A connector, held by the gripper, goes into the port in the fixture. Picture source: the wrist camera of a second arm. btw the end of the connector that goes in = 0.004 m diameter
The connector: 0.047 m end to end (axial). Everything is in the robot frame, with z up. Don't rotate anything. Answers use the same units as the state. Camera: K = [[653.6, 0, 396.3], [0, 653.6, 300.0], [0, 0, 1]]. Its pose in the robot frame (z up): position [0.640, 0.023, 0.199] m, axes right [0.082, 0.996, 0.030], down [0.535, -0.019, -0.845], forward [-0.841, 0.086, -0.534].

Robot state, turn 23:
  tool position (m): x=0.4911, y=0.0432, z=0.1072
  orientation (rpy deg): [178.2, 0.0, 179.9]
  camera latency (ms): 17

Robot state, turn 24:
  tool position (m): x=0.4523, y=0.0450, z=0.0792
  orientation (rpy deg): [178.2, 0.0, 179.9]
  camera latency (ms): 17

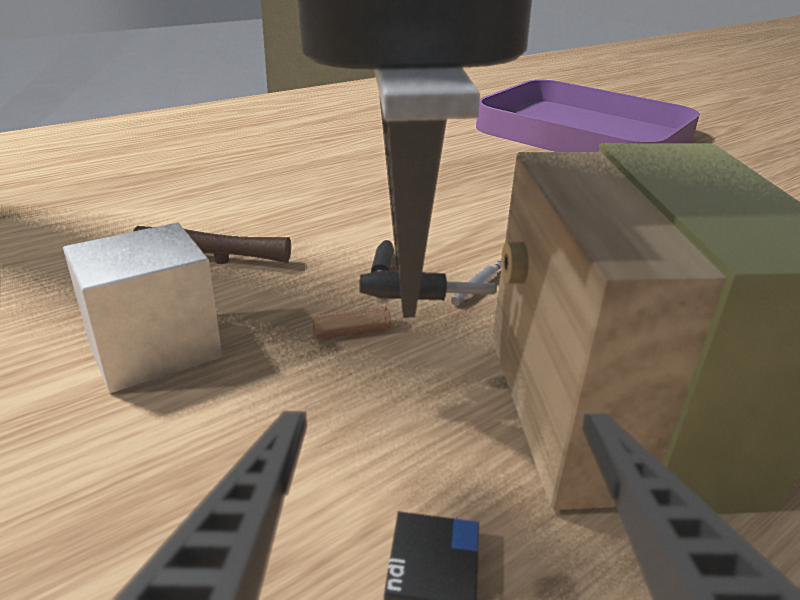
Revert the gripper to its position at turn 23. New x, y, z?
x=0.4911, y=0.0432, z=0.1072
